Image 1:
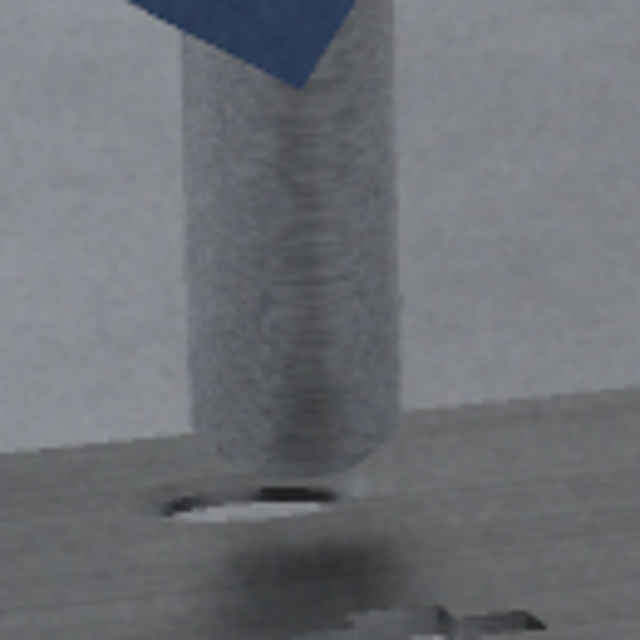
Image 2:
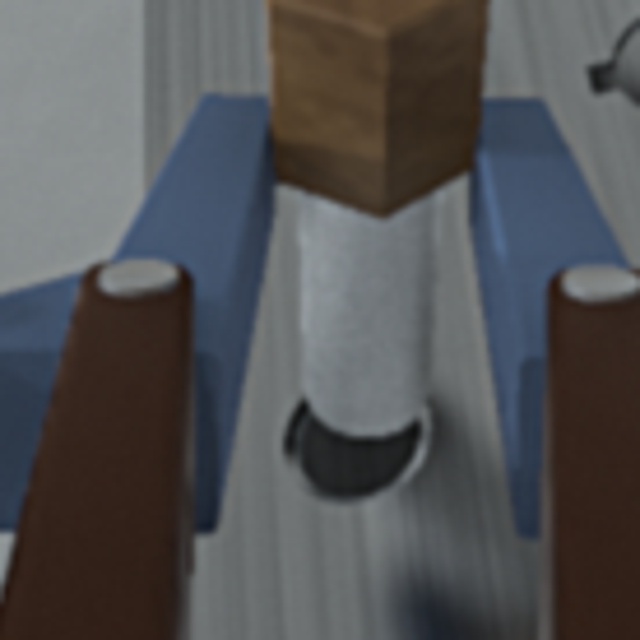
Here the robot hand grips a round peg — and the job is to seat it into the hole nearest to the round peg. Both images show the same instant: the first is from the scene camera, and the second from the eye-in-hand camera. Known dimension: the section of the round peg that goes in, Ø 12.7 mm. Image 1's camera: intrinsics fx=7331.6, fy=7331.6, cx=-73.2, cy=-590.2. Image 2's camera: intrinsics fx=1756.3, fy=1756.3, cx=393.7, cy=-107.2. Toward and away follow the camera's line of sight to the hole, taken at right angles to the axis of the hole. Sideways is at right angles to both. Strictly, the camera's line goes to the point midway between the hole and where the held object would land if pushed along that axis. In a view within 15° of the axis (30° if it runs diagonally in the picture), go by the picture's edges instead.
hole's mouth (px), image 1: (249, 495)
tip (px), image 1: (296, 447)
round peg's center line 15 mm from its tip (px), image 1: (291, 213)
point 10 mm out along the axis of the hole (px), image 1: (237, 330)
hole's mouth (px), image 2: (356, 434)
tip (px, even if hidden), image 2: (367, 390)
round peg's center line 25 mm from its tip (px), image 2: (369, 234)
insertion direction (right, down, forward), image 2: [0.22, 0.72, 0.66]
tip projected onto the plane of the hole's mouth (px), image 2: (374, 406)
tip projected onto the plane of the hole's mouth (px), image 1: (300, 496)
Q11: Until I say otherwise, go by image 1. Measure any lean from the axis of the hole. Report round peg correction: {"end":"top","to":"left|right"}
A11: {"end":"top","to":"left"}
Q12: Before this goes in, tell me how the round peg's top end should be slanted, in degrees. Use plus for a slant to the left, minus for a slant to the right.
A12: +3°
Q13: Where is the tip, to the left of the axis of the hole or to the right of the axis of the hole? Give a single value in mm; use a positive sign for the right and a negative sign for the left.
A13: 3.0
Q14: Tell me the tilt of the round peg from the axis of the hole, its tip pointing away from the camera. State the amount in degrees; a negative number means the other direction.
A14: 14
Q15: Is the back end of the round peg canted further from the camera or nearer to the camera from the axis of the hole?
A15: nearer
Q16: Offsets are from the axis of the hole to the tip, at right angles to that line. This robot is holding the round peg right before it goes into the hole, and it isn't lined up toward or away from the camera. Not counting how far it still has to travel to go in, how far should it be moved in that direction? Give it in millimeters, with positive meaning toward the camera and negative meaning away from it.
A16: -1.6 mm
